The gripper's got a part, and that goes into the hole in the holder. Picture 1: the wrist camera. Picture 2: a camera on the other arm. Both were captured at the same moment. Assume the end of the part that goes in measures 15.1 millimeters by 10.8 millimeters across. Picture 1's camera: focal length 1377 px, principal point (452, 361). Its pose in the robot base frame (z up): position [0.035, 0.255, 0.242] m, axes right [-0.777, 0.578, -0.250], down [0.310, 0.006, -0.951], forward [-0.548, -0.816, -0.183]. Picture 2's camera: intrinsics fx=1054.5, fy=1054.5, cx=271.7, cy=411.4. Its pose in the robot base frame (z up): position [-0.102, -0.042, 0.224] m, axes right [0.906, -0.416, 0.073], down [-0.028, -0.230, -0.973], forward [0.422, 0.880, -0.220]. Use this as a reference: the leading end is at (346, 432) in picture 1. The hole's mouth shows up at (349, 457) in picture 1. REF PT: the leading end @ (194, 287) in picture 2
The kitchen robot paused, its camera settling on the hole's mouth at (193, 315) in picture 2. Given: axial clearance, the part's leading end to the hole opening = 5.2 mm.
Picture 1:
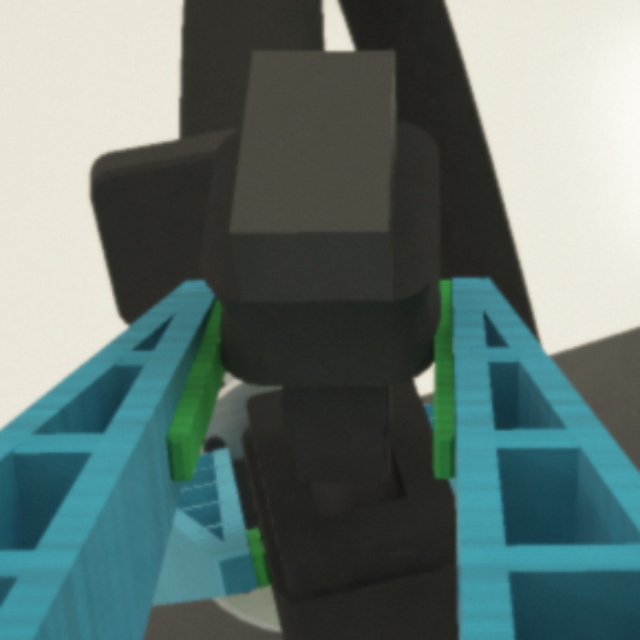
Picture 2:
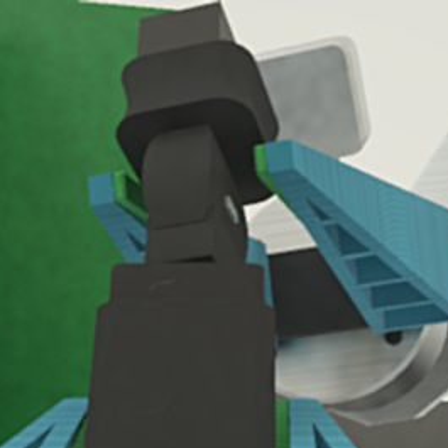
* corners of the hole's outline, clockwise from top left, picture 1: (293, 420), (378, 401), (407, 497), (319, 518)
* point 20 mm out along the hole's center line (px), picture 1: (339, 355)
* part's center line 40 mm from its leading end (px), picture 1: (322, 193)
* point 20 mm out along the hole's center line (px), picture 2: (197, 212)
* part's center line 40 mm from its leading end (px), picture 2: (202, 97)
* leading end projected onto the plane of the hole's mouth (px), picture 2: (193, 315)
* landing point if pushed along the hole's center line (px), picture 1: (349, 457)

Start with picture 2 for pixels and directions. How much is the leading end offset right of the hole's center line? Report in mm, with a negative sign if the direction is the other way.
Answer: 0

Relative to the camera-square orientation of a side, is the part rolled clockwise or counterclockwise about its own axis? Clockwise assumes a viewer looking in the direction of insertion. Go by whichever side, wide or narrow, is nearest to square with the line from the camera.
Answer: clockwise

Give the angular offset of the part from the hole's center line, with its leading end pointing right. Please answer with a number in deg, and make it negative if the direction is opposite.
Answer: 0

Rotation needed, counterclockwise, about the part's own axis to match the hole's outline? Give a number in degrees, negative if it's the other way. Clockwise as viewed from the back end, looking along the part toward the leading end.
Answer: 15

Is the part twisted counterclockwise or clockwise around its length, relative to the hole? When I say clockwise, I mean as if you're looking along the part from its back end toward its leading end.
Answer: clockwise

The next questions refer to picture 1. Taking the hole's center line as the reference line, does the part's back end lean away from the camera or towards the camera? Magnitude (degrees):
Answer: 0 deg
